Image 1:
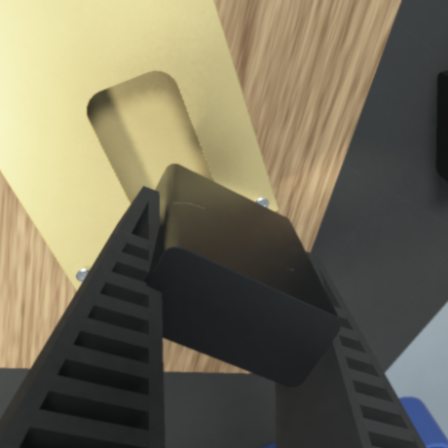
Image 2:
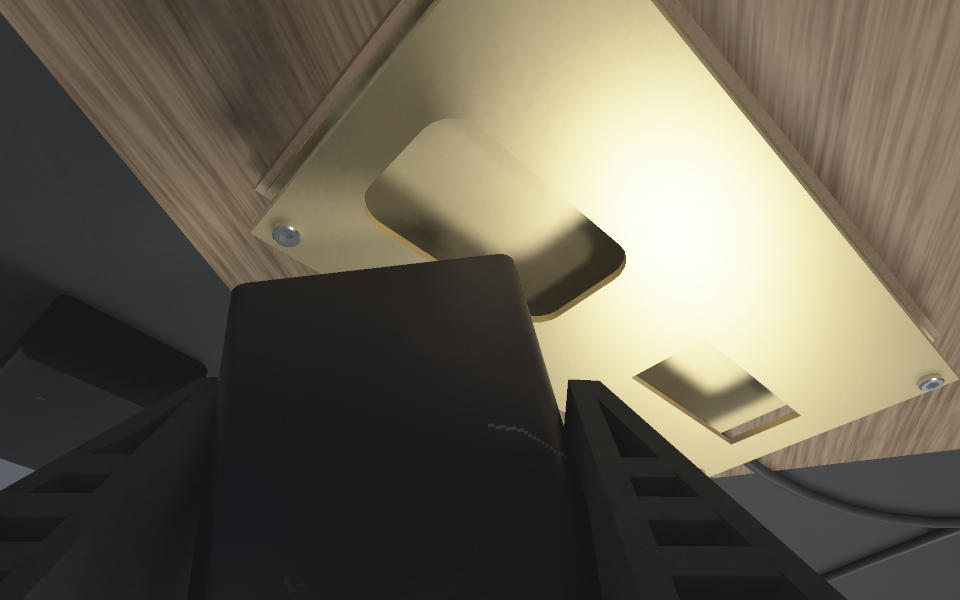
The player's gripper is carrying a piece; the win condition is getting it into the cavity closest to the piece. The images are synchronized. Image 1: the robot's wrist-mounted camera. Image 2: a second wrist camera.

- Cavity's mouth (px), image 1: (156, 156)
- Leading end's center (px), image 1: (218, 220)
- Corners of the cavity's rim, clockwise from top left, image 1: (78, 99), (169, 63), (222, 204), (145, 235)
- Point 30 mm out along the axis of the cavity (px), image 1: (169, 200)
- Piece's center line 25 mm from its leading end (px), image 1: (225, 257)
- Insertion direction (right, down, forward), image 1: [-0.23, -0.54, 0.81]
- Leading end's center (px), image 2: (383, 311)
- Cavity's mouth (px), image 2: (500, 236)
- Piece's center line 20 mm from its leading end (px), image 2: (392, 424)
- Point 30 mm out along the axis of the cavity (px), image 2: (504, 364)
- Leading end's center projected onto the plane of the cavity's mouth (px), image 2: (397, 222)
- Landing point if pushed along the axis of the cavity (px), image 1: (204, 187)
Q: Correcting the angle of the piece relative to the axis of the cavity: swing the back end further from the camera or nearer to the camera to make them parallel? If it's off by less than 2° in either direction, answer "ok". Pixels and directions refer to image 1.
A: Further
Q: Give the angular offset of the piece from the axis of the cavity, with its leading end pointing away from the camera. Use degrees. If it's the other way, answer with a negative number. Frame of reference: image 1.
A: 9.4
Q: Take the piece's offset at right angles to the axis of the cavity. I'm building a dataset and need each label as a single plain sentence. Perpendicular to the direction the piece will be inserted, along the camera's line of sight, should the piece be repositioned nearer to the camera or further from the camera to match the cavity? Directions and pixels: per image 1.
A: It should be repositioned nearer to the camera.
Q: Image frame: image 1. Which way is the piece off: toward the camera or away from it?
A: Away from the camera, 15.7 mm.
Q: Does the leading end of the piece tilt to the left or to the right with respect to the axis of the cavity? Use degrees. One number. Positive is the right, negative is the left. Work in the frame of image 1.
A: 4.9
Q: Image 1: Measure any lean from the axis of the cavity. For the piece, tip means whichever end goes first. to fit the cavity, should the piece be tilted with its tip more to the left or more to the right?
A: left
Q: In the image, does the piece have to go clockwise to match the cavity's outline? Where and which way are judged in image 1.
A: Yes.
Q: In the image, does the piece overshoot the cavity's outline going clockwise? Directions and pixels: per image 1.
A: No.
